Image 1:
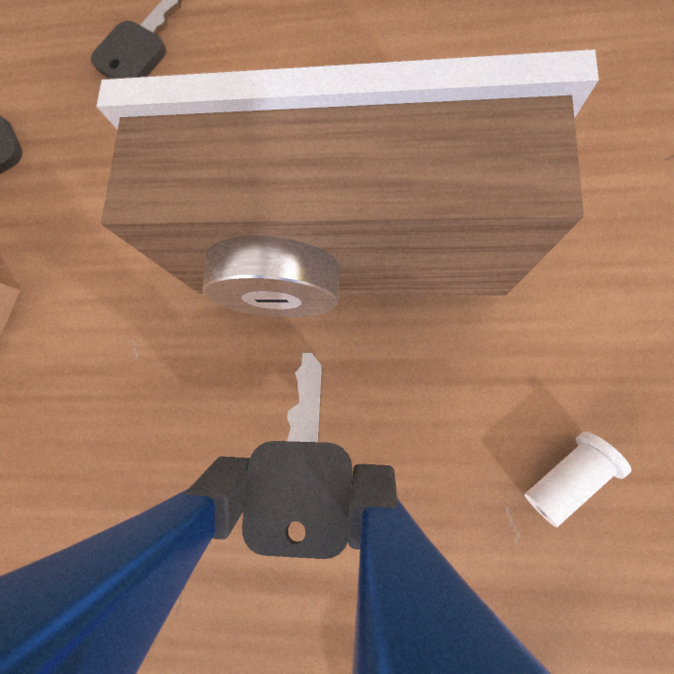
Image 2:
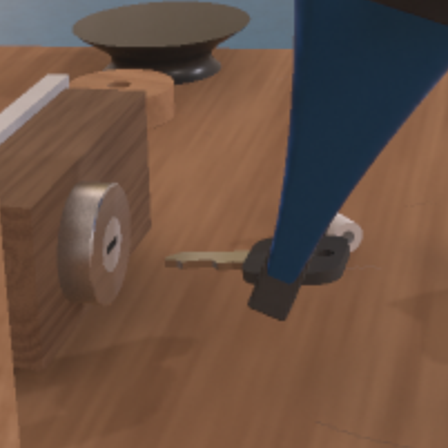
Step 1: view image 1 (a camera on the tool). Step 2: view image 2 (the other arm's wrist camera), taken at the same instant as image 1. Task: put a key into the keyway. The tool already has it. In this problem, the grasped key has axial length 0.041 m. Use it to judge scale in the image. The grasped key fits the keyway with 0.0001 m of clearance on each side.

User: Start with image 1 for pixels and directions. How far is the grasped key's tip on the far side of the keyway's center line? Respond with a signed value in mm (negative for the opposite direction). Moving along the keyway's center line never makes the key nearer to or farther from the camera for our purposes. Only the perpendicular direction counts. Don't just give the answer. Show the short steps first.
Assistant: Image 1: tip at [307, 354], keyway at [271, 300]
Image 2: tip at [166, 262], keyway at [112, 244]
Let g be the gap along the axis, d the offset away from image 1's camera, and s the offset to the right in image 1
s ≈ 8.8 mm
In image 1 it looks 11.4 mm out along the axis: 0.96 g + 0.28 d - 0.01 s = 11.4
In image 2 it looks 2.8 mm across the axis (down is positive): 0.98 d - 0.21 s = 2.8
Solving: g = 10.6 mm, d = 4.7 mm
=> 4.7
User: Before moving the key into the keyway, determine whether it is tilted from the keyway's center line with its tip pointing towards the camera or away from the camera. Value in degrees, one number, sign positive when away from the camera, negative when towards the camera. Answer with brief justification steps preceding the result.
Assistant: If it were straight, the key would be seen about 81° from end-on
It's seen about 74° from end-on
Its tail end leans 81 - 74 = 7° towards the camera, so its tip points away from the camera
=> 7
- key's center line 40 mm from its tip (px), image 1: [295, 550]
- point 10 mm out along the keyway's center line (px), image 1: [268, 345]
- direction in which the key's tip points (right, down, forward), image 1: [0.04, -0.94, 0.33]
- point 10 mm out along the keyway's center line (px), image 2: [153, 249]
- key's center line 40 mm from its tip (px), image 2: [340, 259]
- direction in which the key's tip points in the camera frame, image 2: [-0.87, 0.05, 0.50]
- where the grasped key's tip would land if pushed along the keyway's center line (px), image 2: [123, 257]
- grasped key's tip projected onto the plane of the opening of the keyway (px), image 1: [310, 309]
